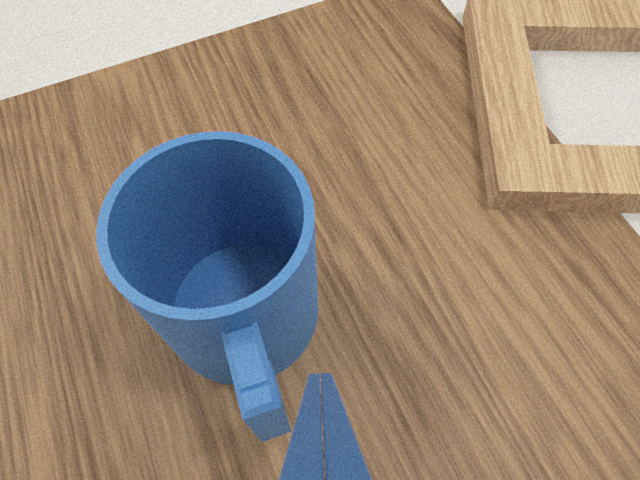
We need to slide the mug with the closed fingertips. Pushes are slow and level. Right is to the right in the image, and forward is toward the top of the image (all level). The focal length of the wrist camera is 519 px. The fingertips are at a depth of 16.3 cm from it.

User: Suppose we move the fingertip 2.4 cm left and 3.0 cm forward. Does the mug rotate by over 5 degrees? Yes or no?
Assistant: No

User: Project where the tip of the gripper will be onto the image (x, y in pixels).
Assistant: [250, 290]

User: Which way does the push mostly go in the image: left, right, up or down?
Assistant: up

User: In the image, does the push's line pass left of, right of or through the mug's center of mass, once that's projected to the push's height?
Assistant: Through it
